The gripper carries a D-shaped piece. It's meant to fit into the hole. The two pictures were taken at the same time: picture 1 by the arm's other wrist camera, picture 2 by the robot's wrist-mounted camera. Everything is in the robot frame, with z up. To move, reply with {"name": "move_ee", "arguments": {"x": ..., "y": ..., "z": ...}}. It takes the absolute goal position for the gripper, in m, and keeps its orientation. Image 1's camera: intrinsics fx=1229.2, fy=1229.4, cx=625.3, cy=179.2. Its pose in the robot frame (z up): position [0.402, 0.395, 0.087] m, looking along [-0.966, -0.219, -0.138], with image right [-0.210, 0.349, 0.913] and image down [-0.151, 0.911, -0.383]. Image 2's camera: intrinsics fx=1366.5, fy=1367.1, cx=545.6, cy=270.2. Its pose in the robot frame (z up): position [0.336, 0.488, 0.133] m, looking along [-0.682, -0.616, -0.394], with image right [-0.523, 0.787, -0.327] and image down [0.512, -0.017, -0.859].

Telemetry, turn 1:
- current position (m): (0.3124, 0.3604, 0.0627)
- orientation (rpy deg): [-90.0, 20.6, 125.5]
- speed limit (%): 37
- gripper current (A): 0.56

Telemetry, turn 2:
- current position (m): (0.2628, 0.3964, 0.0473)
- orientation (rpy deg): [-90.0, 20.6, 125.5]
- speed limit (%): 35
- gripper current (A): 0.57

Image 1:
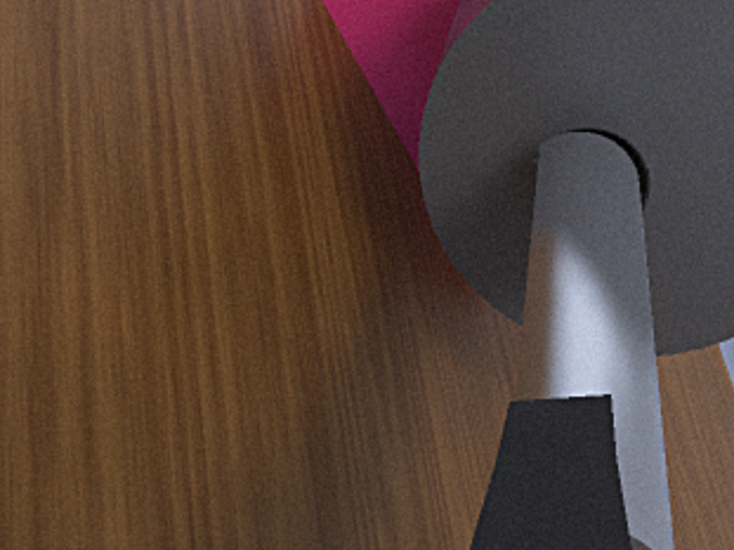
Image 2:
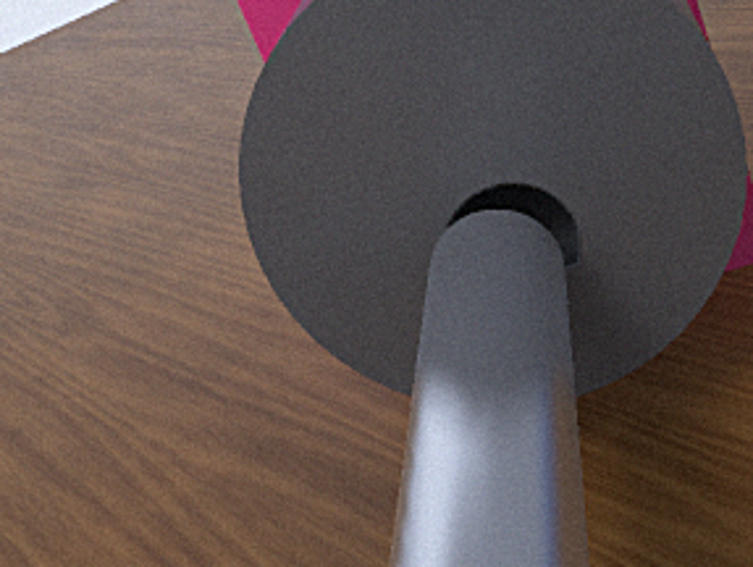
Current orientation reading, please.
[-90.0, 20.6, 125.5]
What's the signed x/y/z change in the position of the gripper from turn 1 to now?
(-0.0496, 0.0360, -0.0154)
